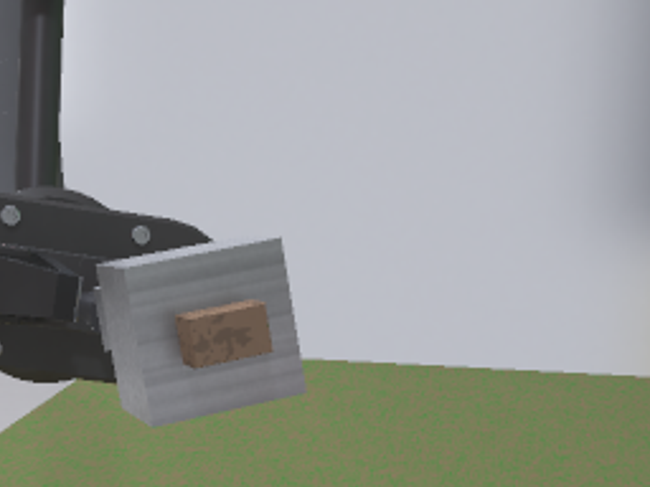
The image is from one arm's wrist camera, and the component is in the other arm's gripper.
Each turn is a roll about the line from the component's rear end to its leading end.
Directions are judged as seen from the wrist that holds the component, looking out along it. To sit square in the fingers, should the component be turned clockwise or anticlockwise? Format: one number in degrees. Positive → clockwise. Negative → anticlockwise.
-18.7
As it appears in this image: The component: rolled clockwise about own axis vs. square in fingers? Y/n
no
